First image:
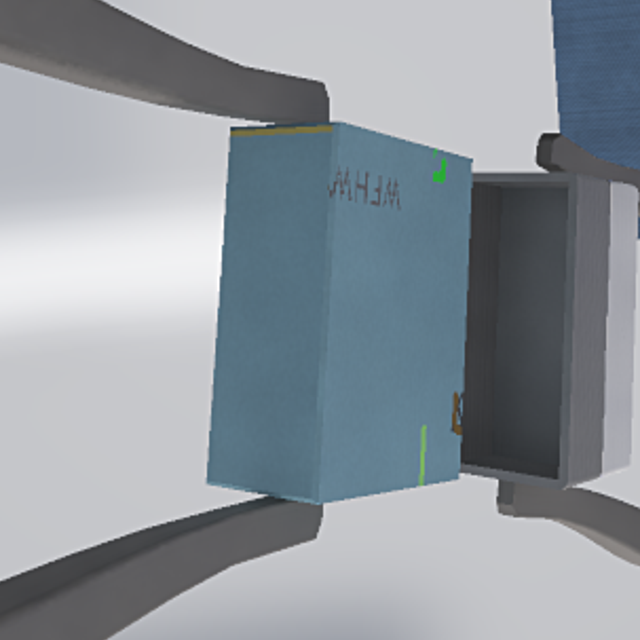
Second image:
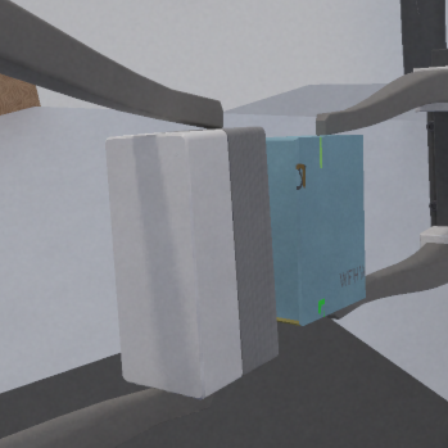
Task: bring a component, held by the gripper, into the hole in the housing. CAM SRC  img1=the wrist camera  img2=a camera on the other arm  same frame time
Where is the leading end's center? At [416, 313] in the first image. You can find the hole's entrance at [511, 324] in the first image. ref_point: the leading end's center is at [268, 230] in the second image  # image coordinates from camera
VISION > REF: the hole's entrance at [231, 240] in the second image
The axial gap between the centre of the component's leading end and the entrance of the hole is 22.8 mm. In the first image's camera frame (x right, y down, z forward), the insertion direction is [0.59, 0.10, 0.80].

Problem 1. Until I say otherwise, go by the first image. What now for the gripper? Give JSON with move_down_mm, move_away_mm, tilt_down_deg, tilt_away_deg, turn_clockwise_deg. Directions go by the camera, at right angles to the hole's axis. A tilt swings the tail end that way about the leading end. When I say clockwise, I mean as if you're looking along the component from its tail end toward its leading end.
{"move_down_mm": 2.2, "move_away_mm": -4.4, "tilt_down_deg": 2, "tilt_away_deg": 1, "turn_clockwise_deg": 1}
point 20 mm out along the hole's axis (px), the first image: [451, 327]
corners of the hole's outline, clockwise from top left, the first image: [468, 181], [568, 181], [558, 480], [456, 462]
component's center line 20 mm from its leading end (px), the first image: [341, 309]
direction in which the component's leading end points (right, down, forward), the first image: [0.58, 0.14, 0.80]
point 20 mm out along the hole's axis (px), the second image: [278, 226]
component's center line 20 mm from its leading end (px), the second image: [308, 221]
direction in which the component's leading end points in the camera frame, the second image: [-0.63, 0.05, -0.78]
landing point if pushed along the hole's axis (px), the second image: [215, 246]
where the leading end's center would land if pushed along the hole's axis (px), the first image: [487, 312]
